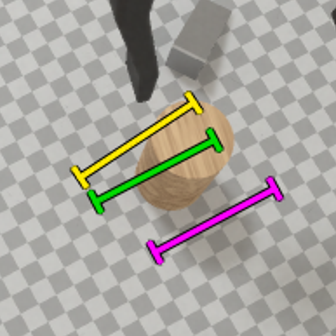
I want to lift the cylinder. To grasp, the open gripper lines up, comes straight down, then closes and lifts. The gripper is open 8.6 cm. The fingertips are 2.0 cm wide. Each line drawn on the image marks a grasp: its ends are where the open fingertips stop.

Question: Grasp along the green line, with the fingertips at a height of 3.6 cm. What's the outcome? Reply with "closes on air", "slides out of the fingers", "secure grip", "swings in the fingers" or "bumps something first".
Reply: secure grip
